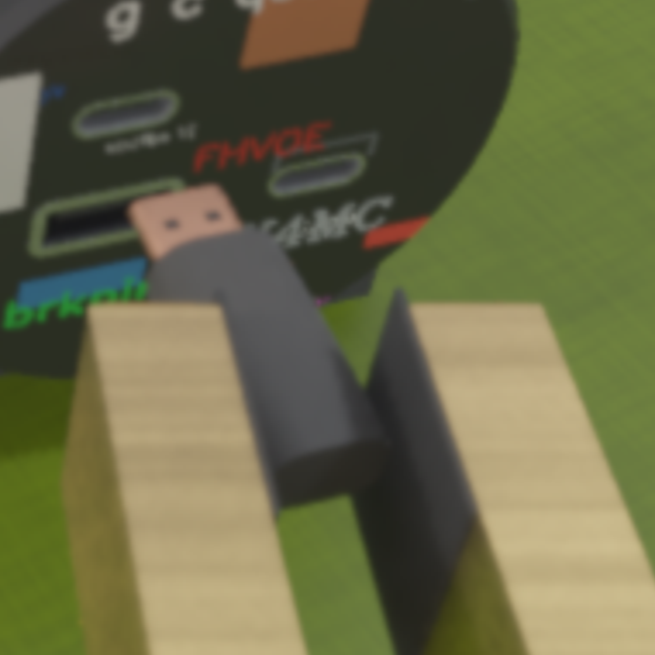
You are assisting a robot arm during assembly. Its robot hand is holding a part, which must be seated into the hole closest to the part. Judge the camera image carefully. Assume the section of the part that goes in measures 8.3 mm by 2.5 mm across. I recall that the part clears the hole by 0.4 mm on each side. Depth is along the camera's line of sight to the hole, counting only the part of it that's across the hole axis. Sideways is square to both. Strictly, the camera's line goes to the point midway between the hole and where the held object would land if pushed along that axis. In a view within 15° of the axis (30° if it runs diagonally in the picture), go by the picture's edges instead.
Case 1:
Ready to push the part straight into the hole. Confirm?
Yes. It's lined up and straight, so slide it straight in.
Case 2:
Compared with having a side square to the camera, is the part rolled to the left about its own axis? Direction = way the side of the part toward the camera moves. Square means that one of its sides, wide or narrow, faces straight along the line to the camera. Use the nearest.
no
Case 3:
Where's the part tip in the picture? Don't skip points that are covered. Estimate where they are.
[174, 201]
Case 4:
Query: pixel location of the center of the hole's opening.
[125, 114]
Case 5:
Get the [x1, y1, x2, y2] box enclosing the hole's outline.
[78, 95, 173, 133]
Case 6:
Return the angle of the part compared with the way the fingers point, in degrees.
14°
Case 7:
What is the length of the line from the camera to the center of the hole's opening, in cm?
17.5 cm
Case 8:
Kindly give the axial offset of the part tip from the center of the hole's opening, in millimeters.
11 mm
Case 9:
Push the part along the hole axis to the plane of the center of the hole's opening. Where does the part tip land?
[124, 113]
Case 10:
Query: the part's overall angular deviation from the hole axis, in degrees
0°
